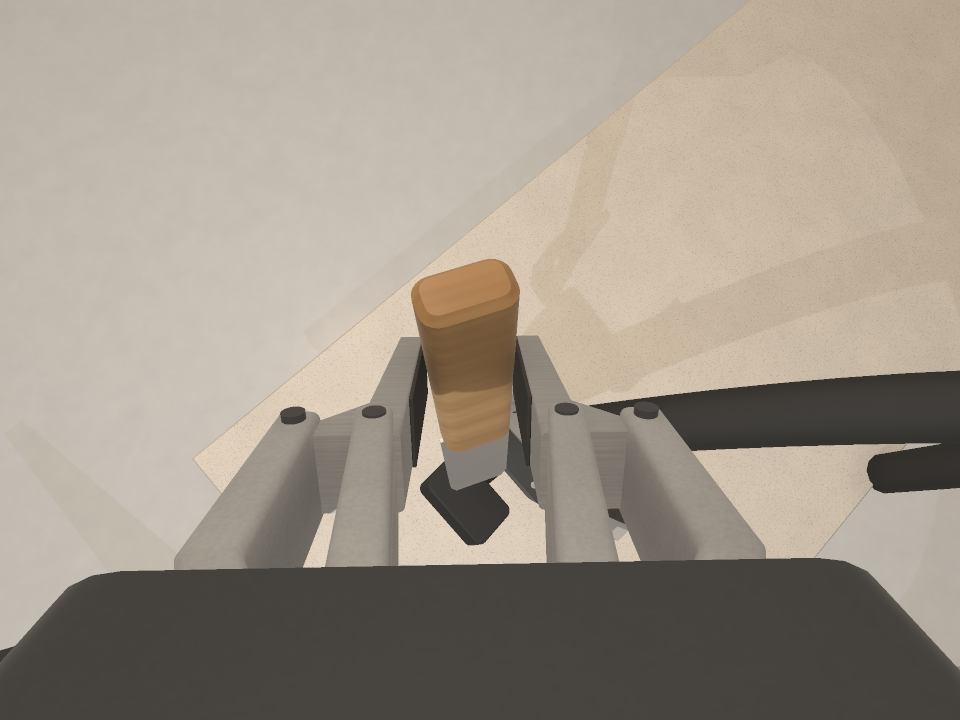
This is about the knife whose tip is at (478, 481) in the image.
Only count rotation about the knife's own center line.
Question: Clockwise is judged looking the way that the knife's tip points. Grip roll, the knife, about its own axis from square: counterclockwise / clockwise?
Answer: Counterclockwise

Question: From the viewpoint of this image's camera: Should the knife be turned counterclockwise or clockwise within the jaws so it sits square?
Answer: Clockwise

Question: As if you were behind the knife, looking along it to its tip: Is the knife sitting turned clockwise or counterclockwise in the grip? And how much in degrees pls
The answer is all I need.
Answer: Counterclockwise, 19 degrees
